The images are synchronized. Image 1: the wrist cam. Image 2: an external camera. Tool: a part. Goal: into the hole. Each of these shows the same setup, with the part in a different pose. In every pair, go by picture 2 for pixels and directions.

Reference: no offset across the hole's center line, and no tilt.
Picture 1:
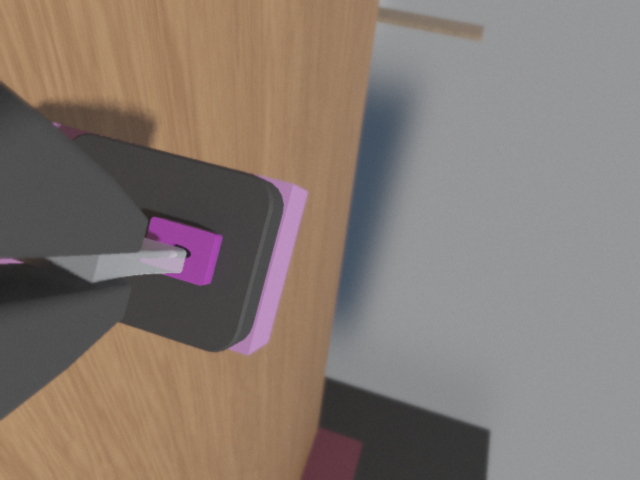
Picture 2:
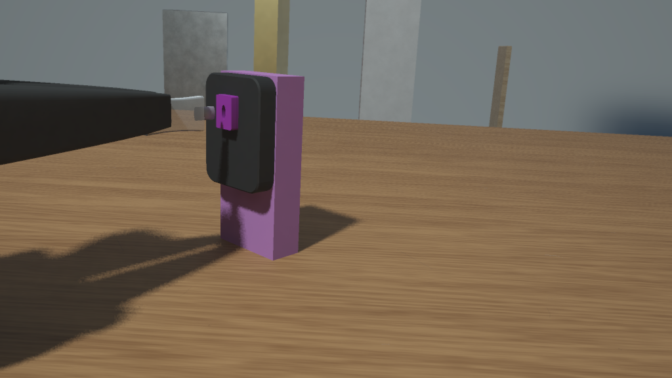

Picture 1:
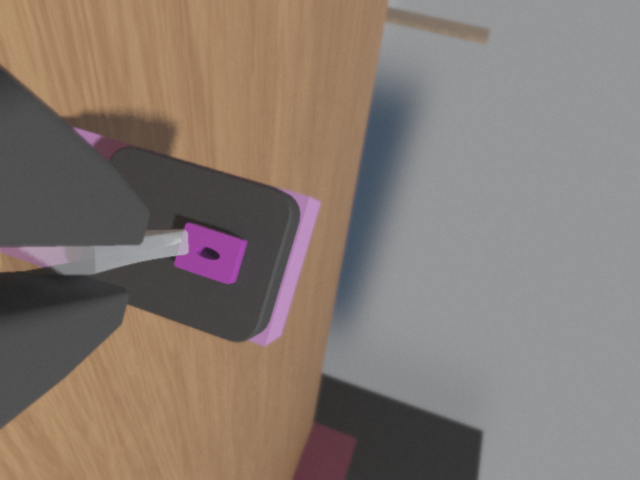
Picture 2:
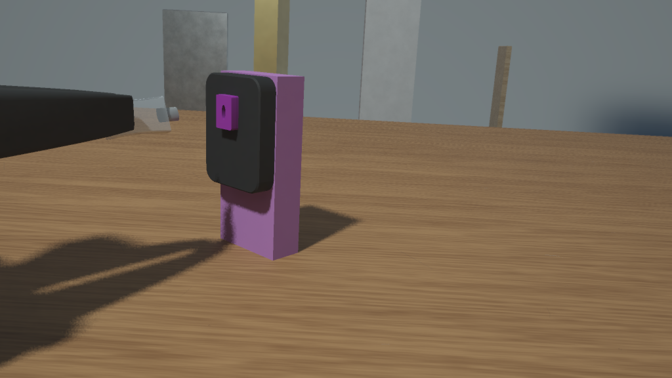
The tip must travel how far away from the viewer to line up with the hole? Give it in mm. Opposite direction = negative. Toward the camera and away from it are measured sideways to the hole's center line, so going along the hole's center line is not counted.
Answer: -3

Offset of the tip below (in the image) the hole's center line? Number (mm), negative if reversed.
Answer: 0

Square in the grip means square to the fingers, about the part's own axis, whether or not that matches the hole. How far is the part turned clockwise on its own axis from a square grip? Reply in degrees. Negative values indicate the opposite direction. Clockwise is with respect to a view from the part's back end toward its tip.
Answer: -16
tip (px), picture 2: (177, 113)
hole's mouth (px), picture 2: (223, 112)
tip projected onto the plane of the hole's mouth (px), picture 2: (219, 111)

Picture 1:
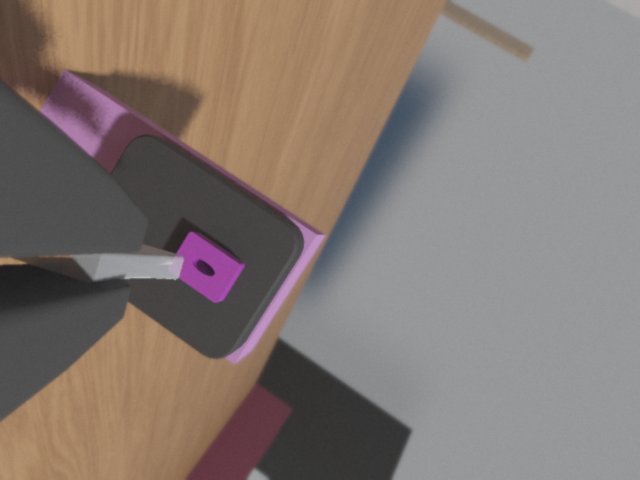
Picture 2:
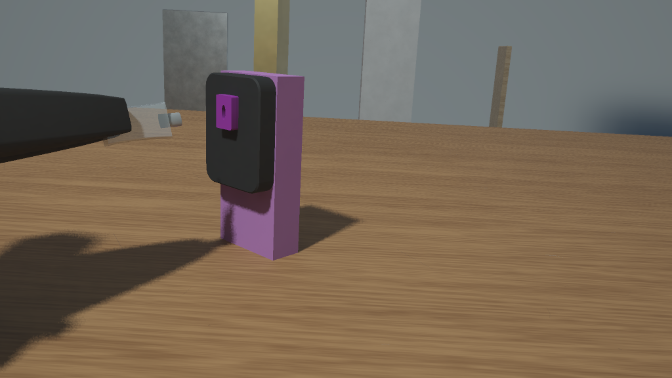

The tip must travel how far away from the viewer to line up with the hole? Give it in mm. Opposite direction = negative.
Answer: -3

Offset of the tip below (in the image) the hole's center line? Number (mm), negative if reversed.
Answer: 2

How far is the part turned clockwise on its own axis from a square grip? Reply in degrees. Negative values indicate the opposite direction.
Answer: 0
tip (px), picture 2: (180, 119)
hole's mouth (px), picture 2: (223, 112)
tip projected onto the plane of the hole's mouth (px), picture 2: (220, 116)

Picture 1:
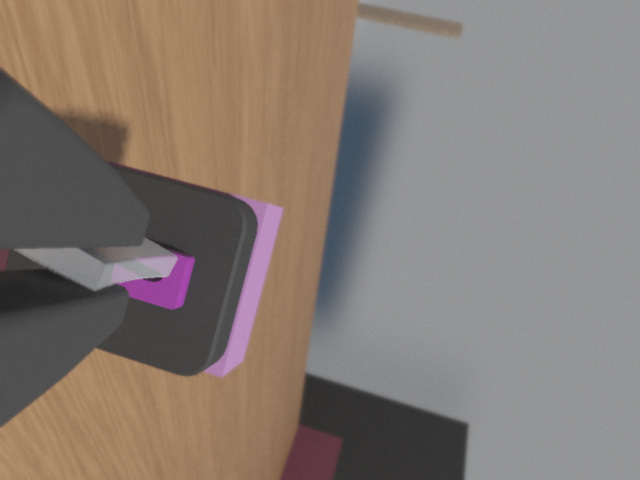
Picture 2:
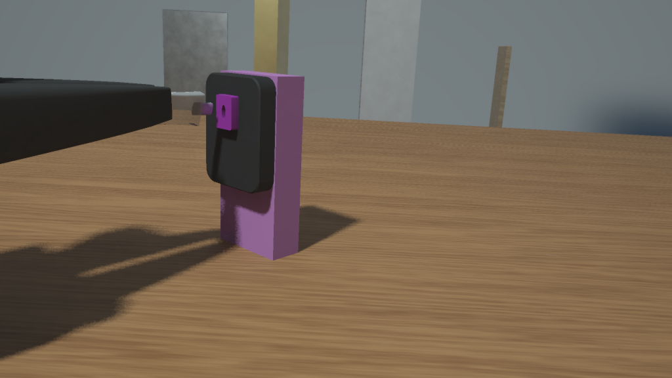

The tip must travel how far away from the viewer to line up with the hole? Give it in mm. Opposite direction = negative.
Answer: -6

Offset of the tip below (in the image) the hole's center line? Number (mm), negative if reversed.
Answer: -2

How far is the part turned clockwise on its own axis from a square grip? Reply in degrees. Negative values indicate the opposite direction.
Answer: 14
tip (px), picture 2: (211, 109)
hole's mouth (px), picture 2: (223, 112)
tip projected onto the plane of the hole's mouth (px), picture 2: (215, 108)

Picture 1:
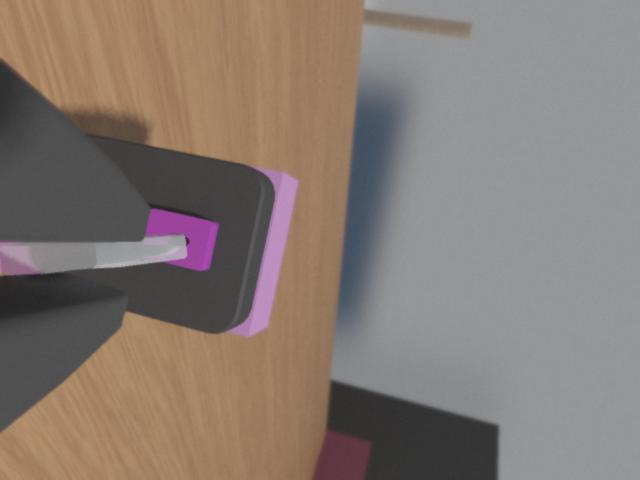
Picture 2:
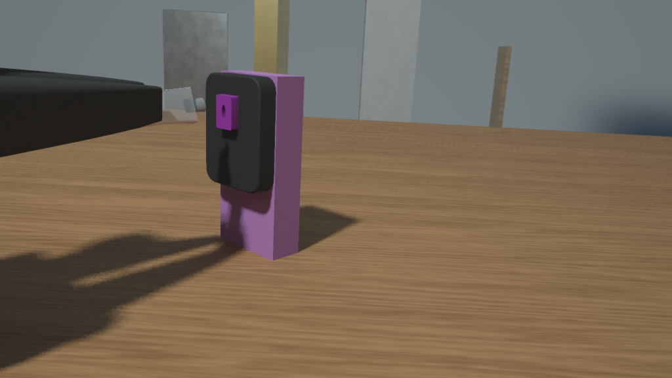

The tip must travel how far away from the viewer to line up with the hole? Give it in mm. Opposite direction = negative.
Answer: 2

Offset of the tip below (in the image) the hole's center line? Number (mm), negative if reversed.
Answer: -4

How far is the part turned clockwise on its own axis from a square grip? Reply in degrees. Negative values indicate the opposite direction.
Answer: -22
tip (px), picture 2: (204, 104)
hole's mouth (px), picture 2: (223, 112)
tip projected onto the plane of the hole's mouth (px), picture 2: (225, 103)
